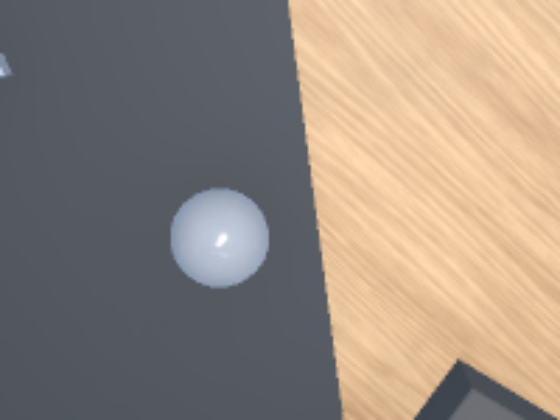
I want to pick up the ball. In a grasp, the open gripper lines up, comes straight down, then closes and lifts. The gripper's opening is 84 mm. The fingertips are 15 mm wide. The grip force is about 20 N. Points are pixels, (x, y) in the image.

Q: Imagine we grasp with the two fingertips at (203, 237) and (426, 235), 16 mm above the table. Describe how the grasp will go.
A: A finger hits the ball on the way in.
